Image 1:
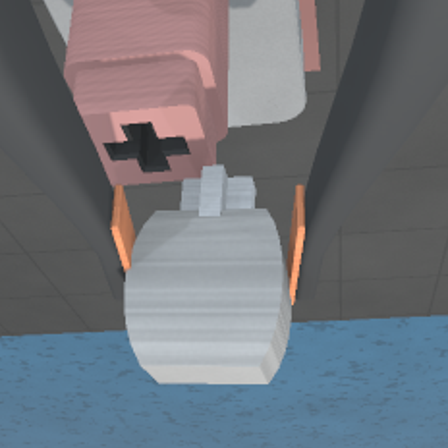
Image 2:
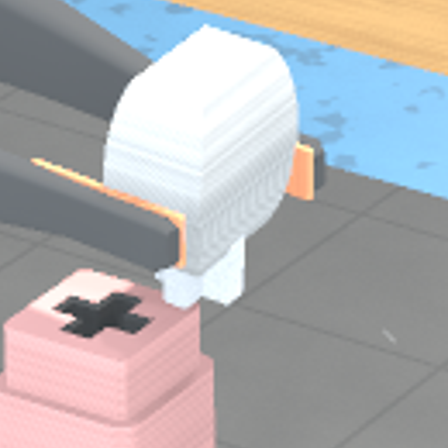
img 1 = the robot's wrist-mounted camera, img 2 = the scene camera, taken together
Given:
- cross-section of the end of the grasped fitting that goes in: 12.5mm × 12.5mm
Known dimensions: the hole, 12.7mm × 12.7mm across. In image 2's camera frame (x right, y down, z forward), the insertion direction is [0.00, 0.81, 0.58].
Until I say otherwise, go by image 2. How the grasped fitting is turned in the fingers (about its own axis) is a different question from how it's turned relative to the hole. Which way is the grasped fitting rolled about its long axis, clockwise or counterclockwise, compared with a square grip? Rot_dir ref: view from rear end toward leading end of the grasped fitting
counterclockwise
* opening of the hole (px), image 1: (147, 148)
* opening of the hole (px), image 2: (102, 314)
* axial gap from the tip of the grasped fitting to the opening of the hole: 2 mm
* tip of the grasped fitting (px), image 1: (219, 182)
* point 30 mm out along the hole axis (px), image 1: (135, 310)
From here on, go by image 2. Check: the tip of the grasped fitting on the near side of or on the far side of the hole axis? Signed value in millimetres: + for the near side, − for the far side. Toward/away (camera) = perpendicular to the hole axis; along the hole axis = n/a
-4
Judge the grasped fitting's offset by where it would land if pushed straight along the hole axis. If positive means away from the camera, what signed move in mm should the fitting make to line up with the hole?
-4 mm
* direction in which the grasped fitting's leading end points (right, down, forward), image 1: [0.05, -0.93, 0.37]
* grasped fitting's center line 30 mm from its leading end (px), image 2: (203, 98)
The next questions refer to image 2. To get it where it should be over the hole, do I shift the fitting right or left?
left
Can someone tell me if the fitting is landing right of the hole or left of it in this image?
It's landing right of it.
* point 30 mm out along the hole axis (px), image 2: (98, 117)
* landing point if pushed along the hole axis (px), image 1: (219, 172)
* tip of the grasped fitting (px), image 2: (198, 286)
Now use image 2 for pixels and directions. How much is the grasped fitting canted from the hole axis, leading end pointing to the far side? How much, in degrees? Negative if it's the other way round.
5
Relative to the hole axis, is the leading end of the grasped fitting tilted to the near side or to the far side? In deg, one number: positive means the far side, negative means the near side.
5
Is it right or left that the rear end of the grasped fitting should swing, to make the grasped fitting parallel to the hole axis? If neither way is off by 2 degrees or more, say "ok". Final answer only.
ok
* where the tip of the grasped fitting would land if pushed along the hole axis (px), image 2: (198, 299)
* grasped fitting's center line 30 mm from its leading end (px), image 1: (208, 344)
